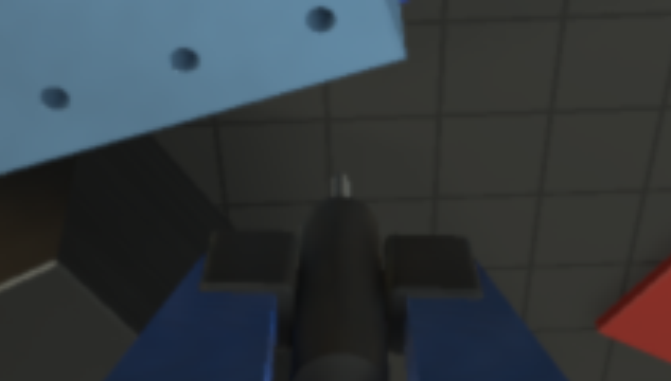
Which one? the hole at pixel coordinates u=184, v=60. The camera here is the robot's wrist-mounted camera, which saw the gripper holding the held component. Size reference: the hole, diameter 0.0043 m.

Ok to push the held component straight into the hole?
Not yet. Tilt the held component's tail end 3° to the right and 20° away from the viewer, pivoting on its tip. Move the held component 22.9 mm to the left and 13.2 mm toward the viewer. Then slide it straight in.
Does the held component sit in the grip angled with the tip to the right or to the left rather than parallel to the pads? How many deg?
0°
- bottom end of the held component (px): (339, 172)
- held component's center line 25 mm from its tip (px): (339, 243)
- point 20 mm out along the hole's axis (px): (174, 151)
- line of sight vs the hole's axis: 36°
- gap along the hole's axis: 8.0 mm
